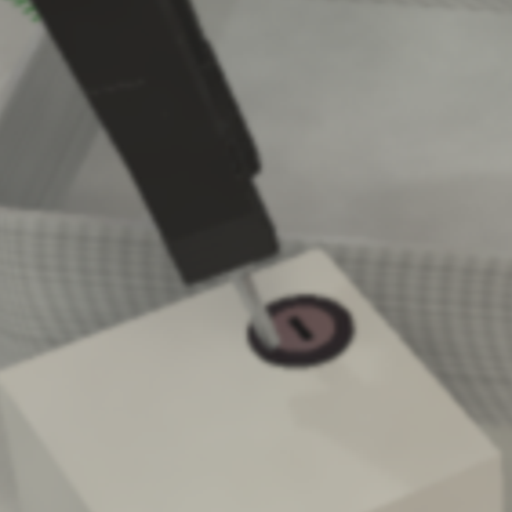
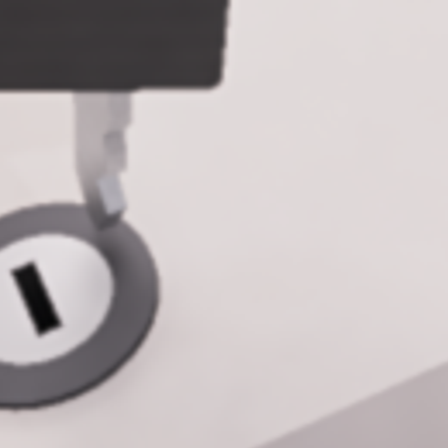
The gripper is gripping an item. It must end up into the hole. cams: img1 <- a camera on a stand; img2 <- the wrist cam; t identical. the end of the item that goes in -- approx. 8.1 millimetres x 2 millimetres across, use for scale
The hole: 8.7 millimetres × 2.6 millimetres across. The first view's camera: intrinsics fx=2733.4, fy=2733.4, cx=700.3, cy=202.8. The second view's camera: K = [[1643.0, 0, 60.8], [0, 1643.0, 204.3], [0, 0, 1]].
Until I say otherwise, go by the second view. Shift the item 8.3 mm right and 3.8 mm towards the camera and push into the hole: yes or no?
No. That move goes the wrong way. Swing the item's top 12.8° left and 5.3° away from the camera, pivoting on its bottom. Roll it 2.7° clockwise, as seen from its top. Shift the item 8.3 mm left and 3.8 mm towards the camera. Then slide it straight in.
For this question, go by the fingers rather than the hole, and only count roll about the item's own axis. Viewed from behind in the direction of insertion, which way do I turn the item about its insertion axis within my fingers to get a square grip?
Clockwise
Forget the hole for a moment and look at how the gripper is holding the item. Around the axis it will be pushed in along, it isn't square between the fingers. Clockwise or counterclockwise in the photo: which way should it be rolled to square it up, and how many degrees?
clockwise, 22.0 degrees
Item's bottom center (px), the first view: (271, 345)
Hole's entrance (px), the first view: (300, 328)
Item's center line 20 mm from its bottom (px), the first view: (239, 275)
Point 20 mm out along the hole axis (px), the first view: (293, 254)
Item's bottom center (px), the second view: (102, 219)
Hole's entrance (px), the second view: (36, 298)
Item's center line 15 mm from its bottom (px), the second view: (101, 106)
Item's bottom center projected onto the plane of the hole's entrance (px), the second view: (107, 232)
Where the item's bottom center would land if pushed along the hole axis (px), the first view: (272, 353)
